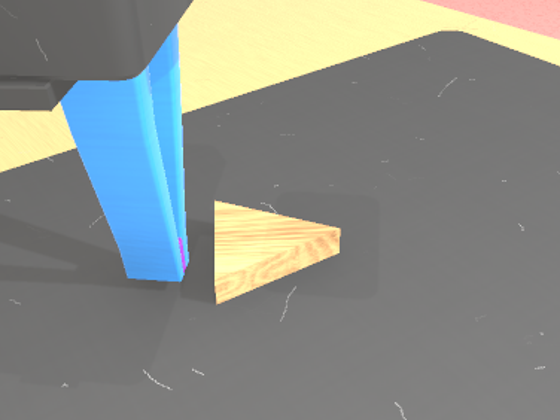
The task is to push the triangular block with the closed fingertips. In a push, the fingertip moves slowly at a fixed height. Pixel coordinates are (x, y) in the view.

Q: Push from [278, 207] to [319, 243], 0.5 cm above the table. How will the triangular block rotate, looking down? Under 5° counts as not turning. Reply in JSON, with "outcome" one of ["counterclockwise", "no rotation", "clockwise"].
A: {"outcome": "clockwise"}
